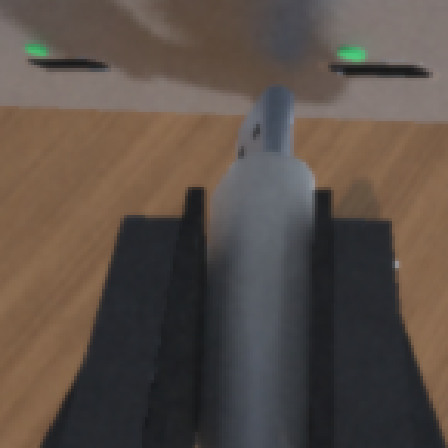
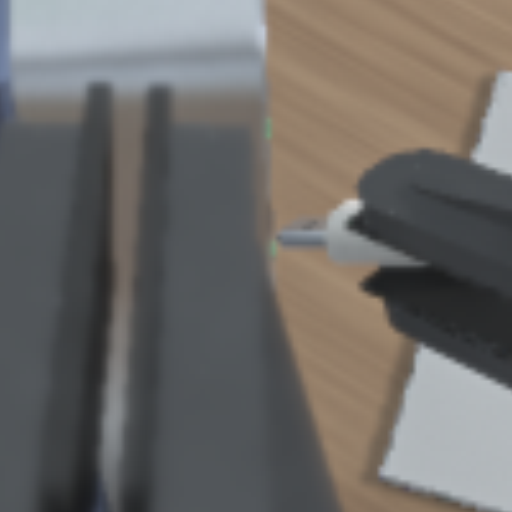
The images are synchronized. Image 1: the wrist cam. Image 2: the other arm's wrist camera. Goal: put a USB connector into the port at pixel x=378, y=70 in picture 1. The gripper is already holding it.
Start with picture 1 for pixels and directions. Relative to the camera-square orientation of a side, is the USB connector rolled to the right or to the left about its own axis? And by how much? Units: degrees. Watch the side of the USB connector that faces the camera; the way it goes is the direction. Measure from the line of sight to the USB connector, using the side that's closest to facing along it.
right, 19°
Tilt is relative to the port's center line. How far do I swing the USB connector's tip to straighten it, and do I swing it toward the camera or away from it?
21°, toward the camera
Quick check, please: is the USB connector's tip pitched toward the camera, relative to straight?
No
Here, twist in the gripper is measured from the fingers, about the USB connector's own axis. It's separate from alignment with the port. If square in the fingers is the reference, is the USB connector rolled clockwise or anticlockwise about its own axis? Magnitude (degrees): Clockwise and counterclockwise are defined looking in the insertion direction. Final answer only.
clockwise, 22°
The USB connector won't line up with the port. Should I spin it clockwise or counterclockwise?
Spin it 40° clockwise.
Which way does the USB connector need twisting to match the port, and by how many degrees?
Clockwise, 40°
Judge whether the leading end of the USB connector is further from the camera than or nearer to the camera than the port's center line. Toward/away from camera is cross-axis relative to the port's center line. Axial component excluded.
further
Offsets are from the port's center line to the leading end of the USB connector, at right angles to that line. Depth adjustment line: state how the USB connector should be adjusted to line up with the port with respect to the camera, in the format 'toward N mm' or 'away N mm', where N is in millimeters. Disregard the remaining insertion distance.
toward 10.4 mm
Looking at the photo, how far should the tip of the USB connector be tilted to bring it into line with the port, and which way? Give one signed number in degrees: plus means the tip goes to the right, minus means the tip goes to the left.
9°
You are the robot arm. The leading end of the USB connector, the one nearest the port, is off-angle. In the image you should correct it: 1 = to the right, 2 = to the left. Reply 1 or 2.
1
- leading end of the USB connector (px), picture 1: (265, 111)
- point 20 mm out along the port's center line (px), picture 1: (328, 333)
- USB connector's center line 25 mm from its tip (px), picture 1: (254, 397)
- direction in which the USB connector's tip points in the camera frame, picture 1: [0.03, -0.81, 0.58]
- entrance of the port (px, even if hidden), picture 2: (270, 219)
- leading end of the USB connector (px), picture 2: (288, 232)
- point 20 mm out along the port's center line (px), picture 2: (431, 213)
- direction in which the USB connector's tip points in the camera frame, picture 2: [-0.91, 0.05, 0.42]
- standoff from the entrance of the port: 2.3 mm
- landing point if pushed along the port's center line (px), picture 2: (271, 233)
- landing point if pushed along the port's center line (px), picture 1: (270, 85)
